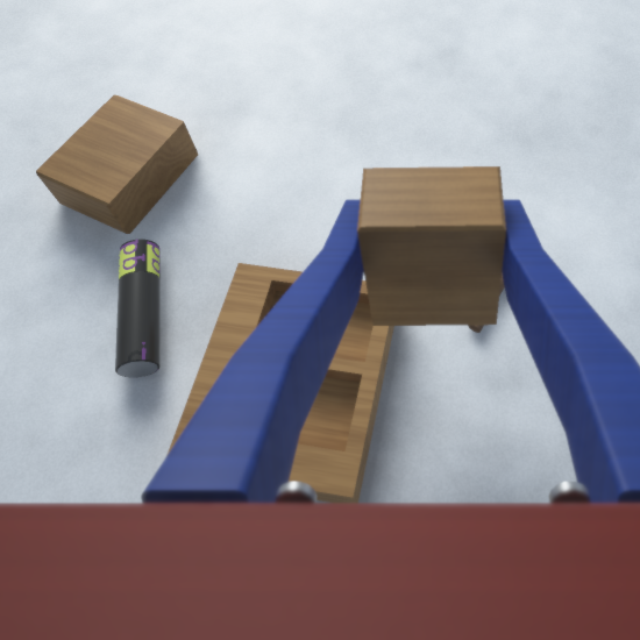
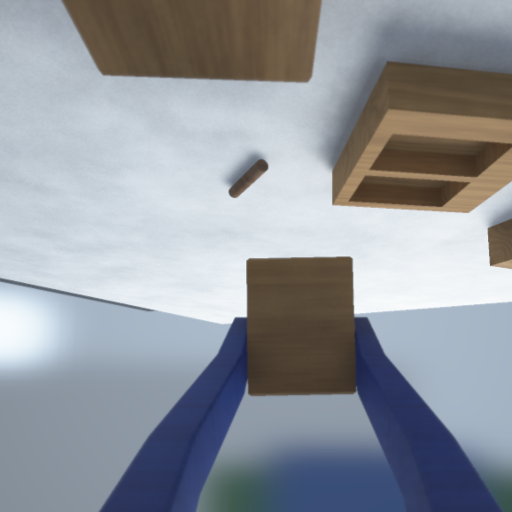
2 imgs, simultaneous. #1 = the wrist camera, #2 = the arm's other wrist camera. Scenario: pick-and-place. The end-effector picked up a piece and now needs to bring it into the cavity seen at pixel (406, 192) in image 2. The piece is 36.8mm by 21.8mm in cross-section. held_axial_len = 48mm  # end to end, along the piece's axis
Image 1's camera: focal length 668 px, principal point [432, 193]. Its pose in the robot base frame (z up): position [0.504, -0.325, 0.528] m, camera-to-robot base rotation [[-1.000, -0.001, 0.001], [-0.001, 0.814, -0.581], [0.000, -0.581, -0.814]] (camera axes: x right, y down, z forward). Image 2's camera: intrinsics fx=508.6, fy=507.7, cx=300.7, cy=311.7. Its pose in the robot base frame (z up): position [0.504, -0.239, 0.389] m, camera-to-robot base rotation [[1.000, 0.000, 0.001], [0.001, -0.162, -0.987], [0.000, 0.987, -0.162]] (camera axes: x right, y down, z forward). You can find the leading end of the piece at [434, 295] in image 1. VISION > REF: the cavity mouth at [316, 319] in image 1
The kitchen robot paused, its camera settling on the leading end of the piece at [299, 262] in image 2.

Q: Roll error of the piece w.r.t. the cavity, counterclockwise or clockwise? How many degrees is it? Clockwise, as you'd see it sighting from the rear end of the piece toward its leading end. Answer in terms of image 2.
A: 8.9 degrees counterclockwise

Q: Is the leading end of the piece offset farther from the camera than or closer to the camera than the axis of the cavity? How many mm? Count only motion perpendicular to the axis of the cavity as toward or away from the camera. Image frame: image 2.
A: 10 mm closer

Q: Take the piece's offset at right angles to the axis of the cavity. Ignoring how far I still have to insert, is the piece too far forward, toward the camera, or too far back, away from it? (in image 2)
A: It's too far forward.

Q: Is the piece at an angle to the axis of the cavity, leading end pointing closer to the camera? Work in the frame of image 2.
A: Yes

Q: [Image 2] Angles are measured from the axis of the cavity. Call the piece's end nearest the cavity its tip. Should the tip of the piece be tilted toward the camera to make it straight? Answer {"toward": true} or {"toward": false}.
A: {"toward": false}

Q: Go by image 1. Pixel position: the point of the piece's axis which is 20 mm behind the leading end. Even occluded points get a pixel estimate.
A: [433, 258]

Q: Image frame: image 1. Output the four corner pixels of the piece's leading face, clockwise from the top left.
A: [380, 269], [489, 268], [493, 323], [376, 324]

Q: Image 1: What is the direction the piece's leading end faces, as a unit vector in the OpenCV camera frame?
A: [0.02, 0.66, 0.75]

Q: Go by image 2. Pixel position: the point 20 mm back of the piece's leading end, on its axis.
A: [300, 316]

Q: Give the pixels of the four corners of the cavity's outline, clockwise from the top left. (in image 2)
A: [365, 175], [470, 182], [442, 207], [348, 201]

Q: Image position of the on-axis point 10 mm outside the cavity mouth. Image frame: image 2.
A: [407, 217]

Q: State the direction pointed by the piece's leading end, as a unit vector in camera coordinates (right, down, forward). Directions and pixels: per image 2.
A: [-0.02, -1.00, 0.06]

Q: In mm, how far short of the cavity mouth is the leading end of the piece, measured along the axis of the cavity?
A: 29 mm

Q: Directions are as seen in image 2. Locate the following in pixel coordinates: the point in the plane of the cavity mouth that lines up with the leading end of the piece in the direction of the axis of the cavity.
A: [299, 186]

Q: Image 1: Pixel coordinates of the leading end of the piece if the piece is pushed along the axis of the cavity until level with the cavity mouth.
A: [434, 334]
